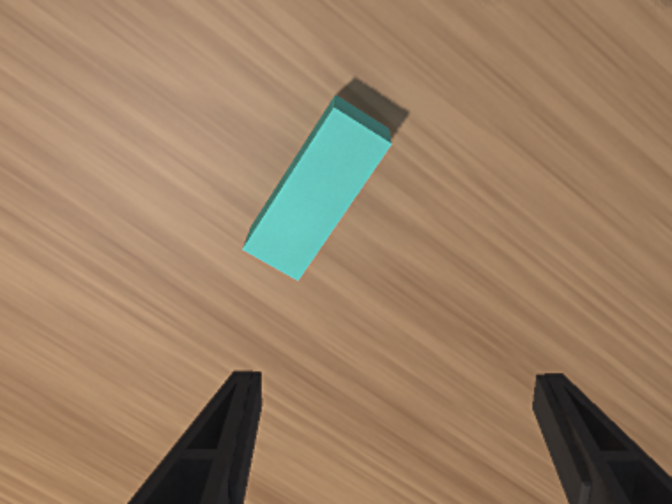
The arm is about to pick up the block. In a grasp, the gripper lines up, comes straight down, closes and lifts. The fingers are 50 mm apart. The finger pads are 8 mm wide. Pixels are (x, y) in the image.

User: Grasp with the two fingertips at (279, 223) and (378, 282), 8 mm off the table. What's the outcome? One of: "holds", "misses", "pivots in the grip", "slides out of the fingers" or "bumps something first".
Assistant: bumps something first
